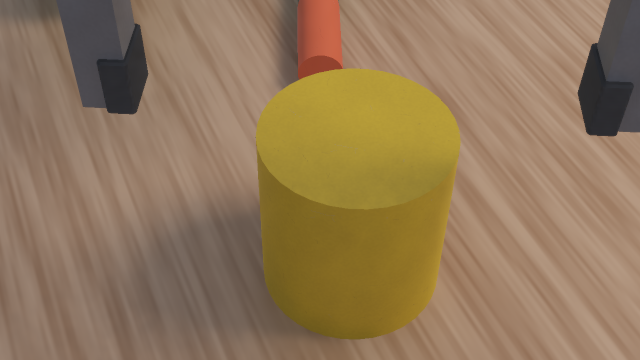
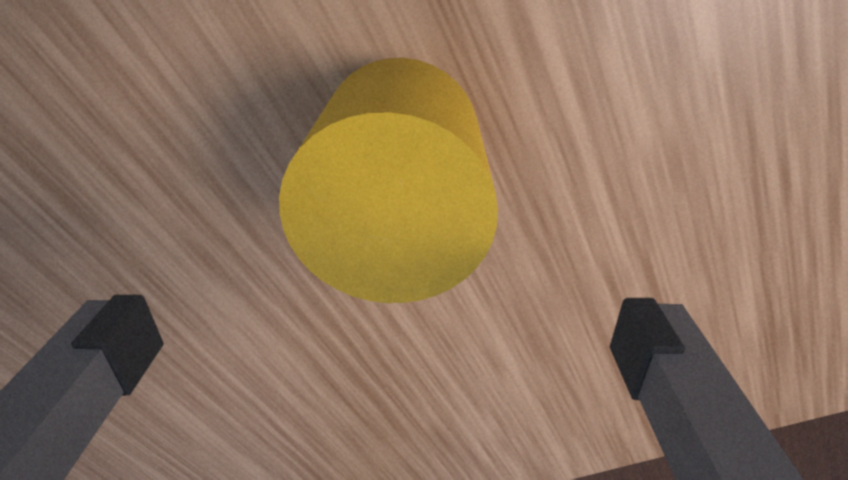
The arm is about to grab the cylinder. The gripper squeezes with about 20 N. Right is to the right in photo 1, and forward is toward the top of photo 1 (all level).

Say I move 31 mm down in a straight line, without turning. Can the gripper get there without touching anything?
Yes.
